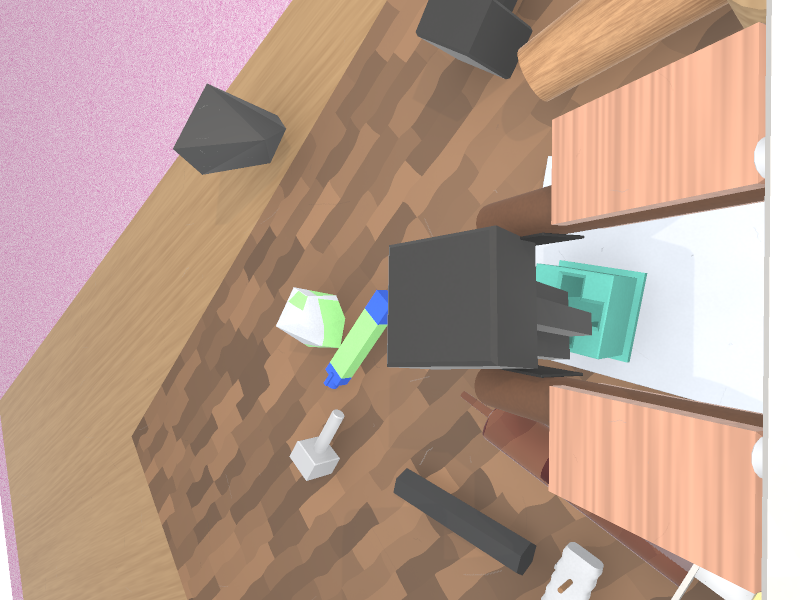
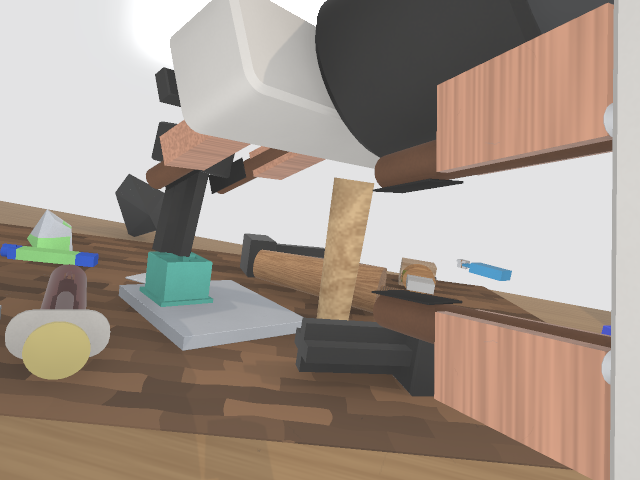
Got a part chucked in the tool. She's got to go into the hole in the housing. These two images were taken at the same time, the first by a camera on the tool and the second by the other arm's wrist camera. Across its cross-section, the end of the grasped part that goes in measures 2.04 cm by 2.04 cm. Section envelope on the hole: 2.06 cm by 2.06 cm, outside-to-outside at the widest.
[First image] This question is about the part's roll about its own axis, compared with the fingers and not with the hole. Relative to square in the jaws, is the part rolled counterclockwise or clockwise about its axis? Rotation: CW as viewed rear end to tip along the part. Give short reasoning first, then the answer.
Across its tip, its midline runs from x=557, y=292 to x=559, y=359
Square in the fingers, that would run from x=560, y=292 to x=556, y=359
So it's rolled about 5° counterclockwise
Answer: Counterclockwise
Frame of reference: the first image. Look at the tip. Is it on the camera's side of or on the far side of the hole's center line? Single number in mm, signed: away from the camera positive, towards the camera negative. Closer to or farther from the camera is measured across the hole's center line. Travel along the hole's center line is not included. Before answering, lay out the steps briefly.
The first image: tip at x=558, y=325, hole at x=565, y=309
The second image: tip at x=171, y=251, hole at x=180, y=256
Let g be the gap along the axis, d the offset away from the first image's camera, and s the offset downward in the first image
s ≈ 5.0 mm
In the first image it looks 2.2 mm out along the axis: 0.42 g + 0.91 d - 0.03 s = 2.2
In the second image it looks 2.2 mm out along the axis: 0.98 g + 0.16 d - 0.13 s = 2.2
Solving: g = 2.7 mm, d = 1.3 mm
Answer: 1.3
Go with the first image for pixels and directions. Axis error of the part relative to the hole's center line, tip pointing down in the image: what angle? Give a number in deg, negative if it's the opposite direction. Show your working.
Tip at x=558, y=325
50 mm back along its center line: x=471, y=307
If it were straight, that would be at x=464, y=331
The difference has a component of 23.9 px up in the image
At about 4.25 px/mm, that's 23.9 / 4.25 = 5.6 mm
Its rear end leans asin(5.6 / 50) = 6° that way, so its tip points down in the image
Answer: 6
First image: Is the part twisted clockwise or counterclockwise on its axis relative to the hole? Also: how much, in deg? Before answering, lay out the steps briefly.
Across its tip, its midline runs from x=557, y=292 to x=559, y=359
Matched to the hole, that would run from x=566, y=293 to x=550, y=358
So it's rolled about 16° counterclockwise
Answer: 16 degrees counterclockwise
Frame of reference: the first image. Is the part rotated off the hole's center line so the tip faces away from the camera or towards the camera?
Away
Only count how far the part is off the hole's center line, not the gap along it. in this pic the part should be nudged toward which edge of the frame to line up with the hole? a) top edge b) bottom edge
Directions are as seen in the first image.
a
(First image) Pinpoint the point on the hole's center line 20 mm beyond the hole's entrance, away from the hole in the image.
x=534, y=309
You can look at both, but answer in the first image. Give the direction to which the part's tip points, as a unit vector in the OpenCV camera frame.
[0.63, 0.12, 0.77]
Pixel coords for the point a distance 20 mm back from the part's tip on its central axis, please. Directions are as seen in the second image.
x=180, y=214
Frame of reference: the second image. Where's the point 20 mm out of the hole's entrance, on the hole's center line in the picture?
x=184, y=219
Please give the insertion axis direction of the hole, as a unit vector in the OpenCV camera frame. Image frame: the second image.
[-0.15, 0.98, 0.14]
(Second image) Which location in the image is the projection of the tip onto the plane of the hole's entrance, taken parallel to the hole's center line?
x=171, y=256
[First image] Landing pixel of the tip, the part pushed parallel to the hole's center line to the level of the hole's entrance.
x=562, y=325
